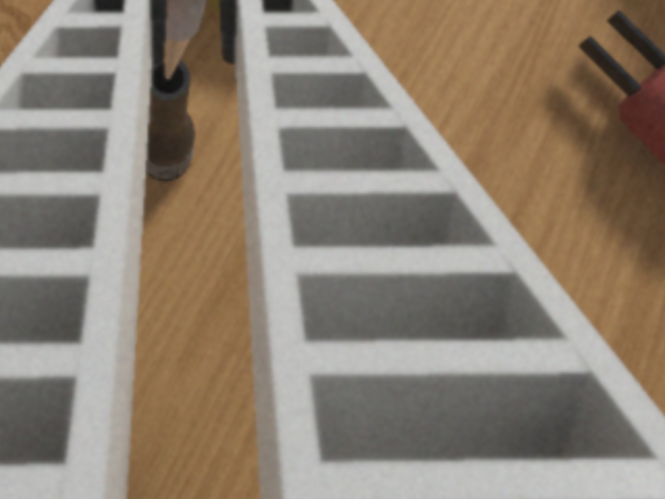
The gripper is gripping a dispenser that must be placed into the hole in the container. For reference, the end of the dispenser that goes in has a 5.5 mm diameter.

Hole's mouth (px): [168, 77]
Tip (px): [168, 76]
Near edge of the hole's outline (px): [167, 93]
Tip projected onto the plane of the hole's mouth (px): [167, 90]

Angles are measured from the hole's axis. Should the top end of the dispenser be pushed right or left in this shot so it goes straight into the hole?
Left.

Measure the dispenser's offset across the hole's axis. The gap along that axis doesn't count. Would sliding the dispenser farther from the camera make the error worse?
No

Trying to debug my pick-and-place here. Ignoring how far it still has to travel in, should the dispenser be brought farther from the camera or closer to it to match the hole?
Farther

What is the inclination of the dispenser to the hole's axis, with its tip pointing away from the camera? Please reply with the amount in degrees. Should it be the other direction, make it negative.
0.5
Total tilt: 2.9 degrees
